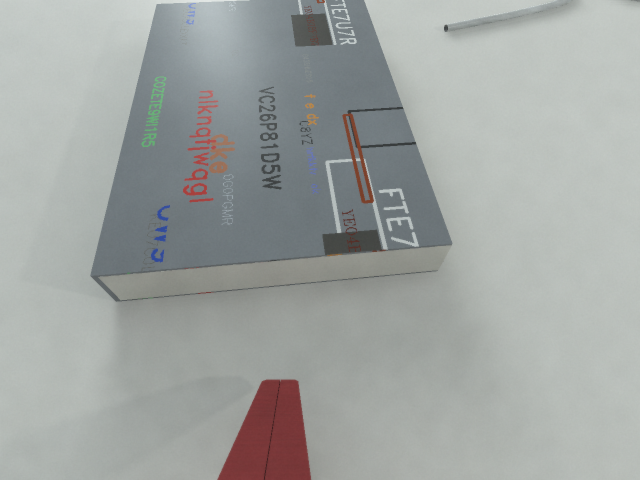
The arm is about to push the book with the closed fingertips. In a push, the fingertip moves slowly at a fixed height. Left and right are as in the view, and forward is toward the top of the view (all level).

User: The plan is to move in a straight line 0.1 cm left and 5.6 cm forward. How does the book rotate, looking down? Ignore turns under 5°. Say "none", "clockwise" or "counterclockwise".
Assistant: none

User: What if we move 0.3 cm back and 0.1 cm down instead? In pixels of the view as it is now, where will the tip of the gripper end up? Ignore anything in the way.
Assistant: (280, 394)
